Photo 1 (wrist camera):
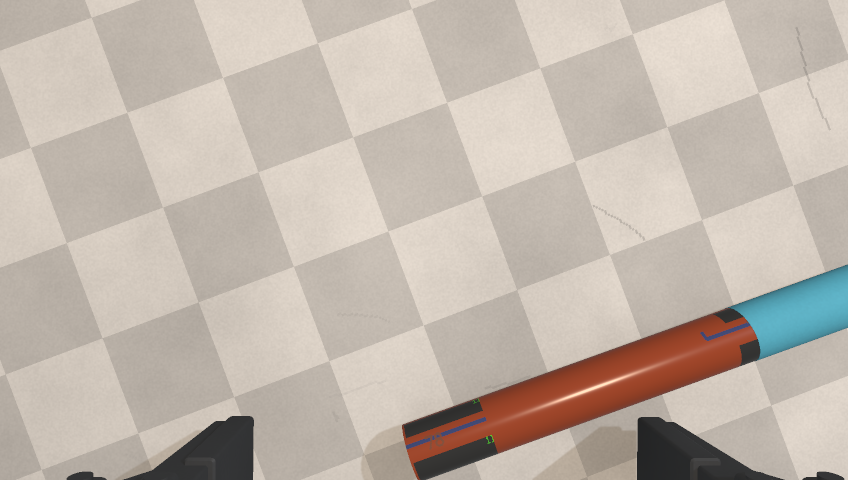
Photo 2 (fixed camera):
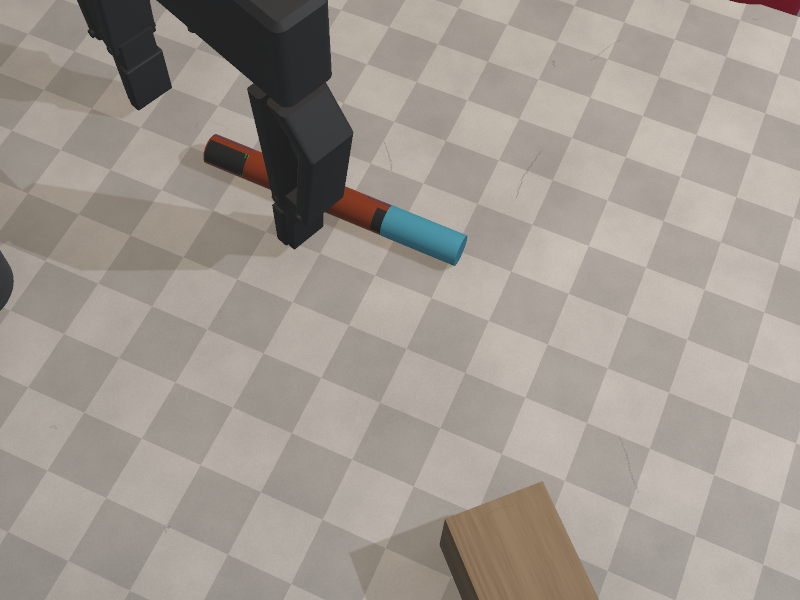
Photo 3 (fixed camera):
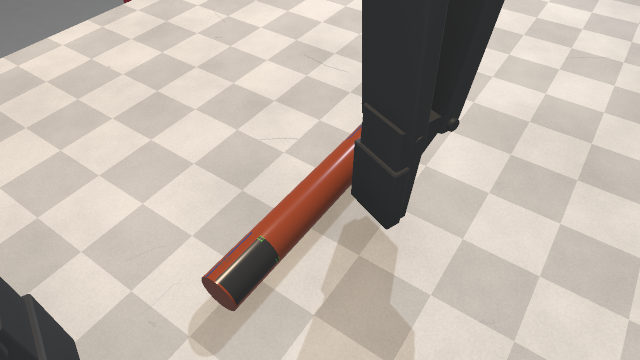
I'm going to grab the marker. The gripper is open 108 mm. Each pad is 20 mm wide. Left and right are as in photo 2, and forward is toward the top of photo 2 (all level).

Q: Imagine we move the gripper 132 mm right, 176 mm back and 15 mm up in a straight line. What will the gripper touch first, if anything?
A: The marker
